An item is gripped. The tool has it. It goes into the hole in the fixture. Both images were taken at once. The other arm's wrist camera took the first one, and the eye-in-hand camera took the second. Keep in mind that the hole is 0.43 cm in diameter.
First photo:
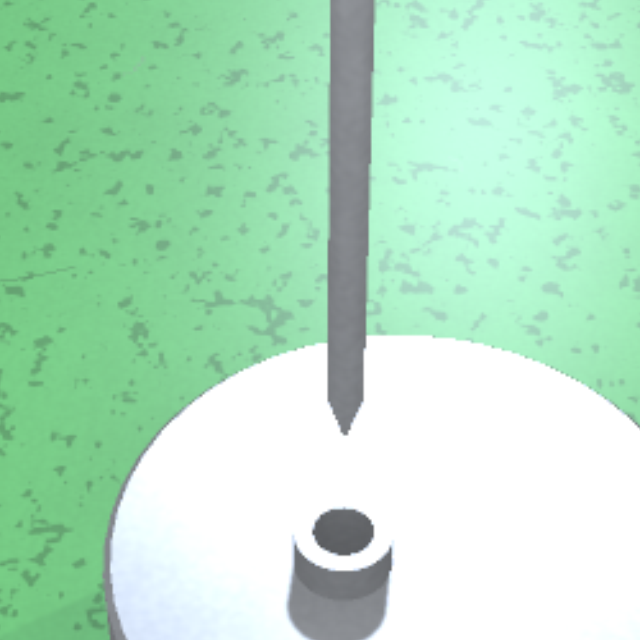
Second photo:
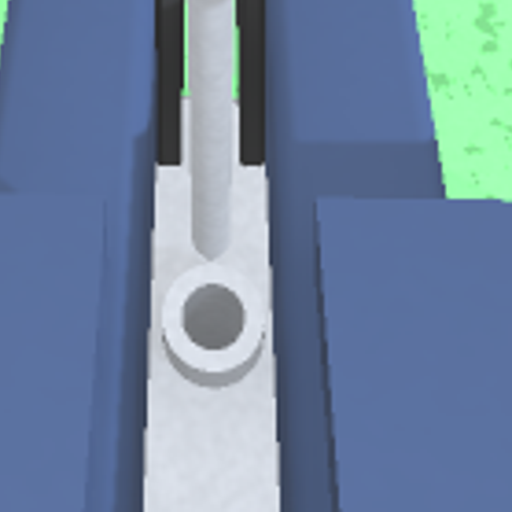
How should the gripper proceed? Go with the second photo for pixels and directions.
It's lined up and straight, so push it straight in.
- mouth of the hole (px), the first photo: x=343, y=531
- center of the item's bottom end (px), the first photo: x=344, y=434
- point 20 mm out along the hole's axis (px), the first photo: x=348, y=331
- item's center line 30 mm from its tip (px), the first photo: x=351, y=77
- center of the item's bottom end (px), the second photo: x=211, y=258
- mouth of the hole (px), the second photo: x=213, y=316
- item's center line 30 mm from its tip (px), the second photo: x=210, y=50
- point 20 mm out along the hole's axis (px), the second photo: x=213, y=204
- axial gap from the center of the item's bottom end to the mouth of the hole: 10.5 mm
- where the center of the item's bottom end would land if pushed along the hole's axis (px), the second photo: x=211, y=314
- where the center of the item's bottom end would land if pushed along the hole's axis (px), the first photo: x=342, y=533
